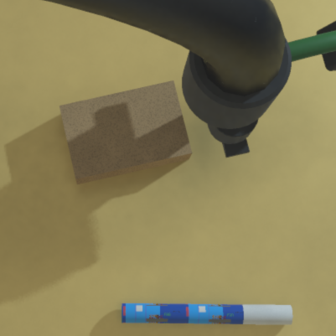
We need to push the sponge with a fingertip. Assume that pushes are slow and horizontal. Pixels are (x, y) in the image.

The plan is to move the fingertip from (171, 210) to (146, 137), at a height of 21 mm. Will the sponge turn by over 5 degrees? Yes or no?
Yes
